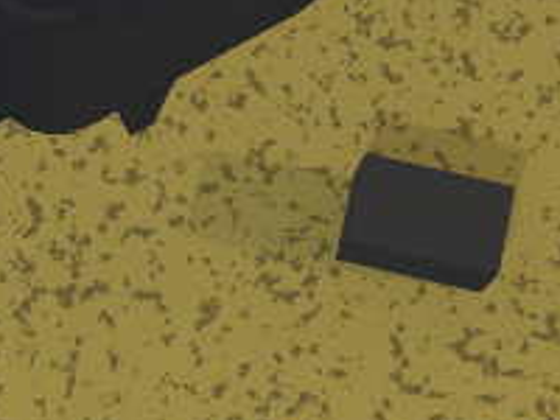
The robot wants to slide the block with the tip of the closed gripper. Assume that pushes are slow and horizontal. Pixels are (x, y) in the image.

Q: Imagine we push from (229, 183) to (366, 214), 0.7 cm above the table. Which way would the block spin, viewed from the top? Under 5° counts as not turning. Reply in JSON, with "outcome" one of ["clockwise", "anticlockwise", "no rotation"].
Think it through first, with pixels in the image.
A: In the image, it goes mostly right.
The center of mass is at (423, 223).
The push's line passes through the center of mass.
Pushing right, through the center of mass, slides it with almost no turn.
Answer: {"outcome": "no rotation"}
